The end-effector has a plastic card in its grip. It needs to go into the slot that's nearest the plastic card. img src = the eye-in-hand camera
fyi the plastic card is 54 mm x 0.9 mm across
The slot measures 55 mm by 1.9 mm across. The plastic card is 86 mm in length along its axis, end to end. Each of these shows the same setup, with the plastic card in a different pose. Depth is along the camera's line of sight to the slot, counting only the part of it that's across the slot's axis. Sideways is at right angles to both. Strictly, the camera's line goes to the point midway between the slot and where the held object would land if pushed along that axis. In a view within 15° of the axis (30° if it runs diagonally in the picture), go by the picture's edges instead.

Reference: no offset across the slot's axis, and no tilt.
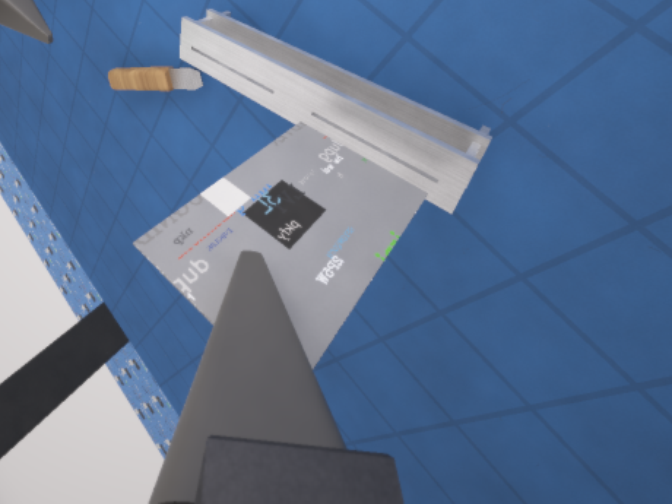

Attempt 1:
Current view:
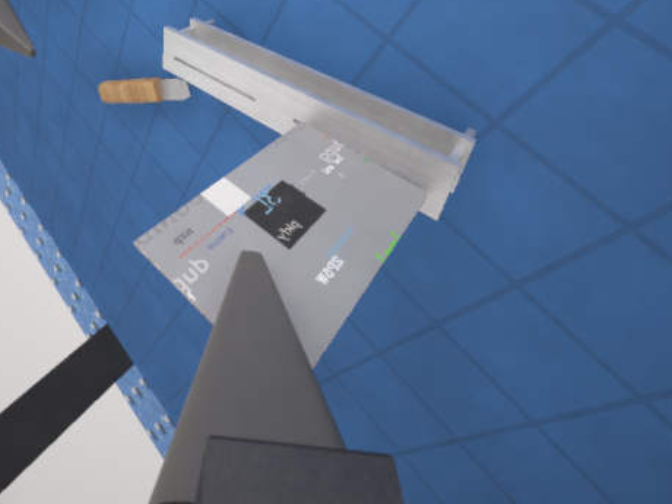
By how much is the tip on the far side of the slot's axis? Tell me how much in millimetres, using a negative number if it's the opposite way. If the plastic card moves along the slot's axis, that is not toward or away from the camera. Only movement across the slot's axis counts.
-1.5
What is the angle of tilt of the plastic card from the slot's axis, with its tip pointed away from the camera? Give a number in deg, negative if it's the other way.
0

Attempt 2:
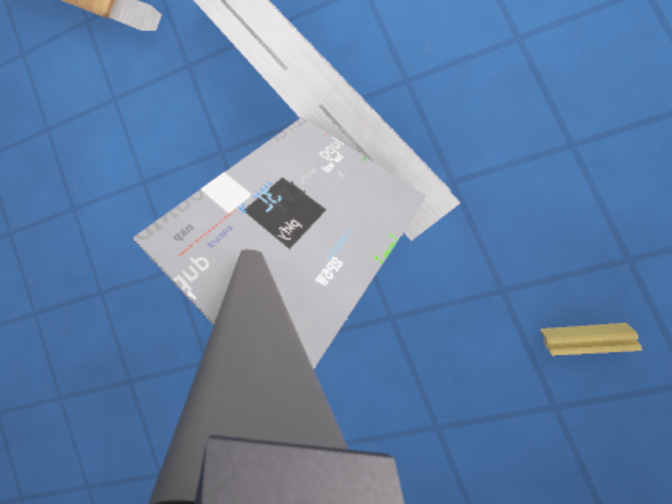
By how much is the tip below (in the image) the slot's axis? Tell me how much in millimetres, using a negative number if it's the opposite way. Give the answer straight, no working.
-2.7
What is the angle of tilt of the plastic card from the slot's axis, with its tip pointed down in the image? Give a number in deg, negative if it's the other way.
-19

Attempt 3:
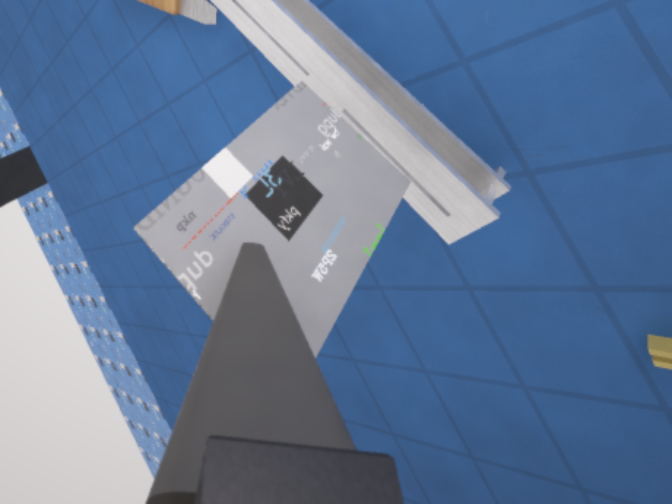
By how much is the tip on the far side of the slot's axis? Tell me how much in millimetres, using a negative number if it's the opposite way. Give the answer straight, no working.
-7.6
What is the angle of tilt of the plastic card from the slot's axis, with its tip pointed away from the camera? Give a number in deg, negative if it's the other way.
-4
